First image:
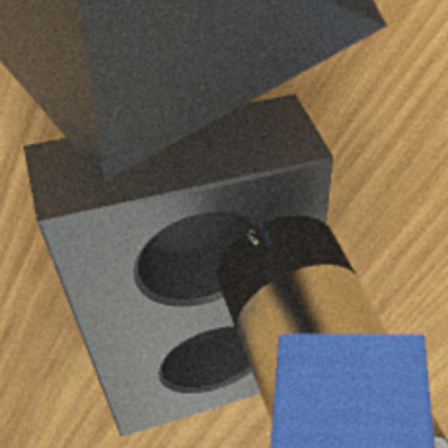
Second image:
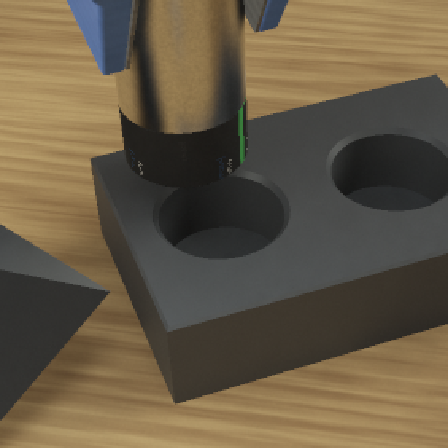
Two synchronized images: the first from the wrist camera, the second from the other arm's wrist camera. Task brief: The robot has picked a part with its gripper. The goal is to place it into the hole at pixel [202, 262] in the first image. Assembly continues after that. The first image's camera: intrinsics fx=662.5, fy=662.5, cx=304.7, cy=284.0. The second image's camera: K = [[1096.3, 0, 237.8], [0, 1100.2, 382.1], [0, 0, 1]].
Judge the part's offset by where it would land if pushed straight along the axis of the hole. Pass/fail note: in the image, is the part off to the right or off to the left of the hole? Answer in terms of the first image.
Off to the right
